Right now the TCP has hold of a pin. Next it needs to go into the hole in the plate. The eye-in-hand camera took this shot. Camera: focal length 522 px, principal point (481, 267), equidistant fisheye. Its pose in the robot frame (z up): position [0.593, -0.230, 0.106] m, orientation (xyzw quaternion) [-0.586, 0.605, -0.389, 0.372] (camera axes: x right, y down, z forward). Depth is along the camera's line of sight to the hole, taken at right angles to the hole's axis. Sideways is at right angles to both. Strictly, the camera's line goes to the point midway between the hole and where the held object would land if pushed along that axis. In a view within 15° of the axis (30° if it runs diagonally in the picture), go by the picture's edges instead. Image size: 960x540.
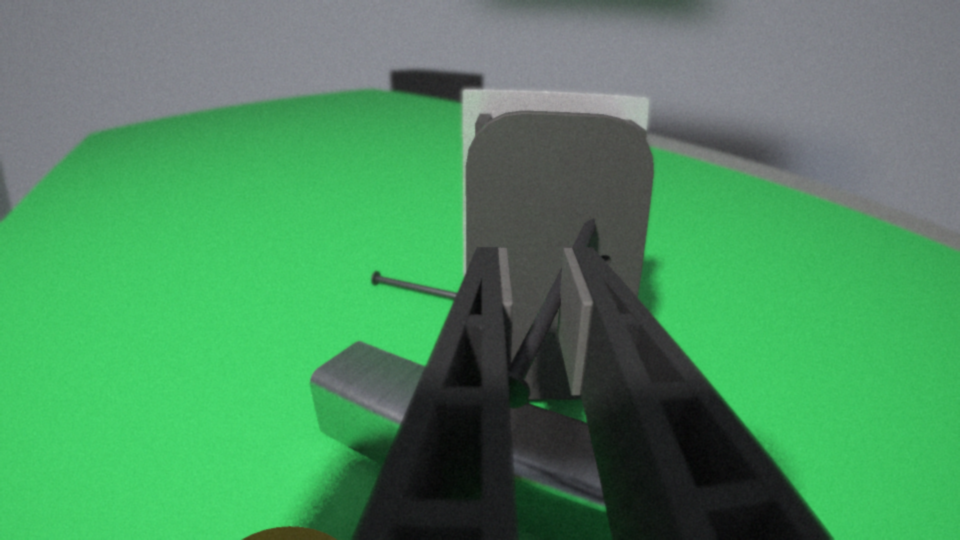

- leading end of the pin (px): (593, 218)
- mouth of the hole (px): (604, 260)
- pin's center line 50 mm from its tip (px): (533, 339)
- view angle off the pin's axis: 26.9 deg
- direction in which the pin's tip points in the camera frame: [0.38, -0.49, 0.79]
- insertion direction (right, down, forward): [0.06, -0.42, 0.91]

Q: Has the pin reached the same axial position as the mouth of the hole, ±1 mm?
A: yes
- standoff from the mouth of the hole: 0.2 mm
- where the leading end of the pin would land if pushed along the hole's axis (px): (593, 218)

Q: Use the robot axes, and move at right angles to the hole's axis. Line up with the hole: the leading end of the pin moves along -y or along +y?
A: -y

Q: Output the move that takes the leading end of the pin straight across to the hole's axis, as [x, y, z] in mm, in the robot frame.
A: [-0.4, -4.0, -11.4]

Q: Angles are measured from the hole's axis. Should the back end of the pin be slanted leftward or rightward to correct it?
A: It should be slanted rightward.

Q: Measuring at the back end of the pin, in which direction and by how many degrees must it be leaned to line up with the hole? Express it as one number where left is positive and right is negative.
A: -19.8°

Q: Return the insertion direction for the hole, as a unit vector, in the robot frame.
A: [1.00, -0.10, 0.00]

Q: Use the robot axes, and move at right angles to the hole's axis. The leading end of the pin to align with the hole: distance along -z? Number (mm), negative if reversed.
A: 11.4

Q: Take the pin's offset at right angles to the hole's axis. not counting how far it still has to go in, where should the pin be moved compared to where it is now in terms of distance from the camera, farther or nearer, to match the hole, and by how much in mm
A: farther, 12.0 mm

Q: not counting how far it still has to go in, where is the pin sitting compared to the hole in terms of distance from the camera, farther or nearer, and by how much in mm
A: nearer, 12.0 mm
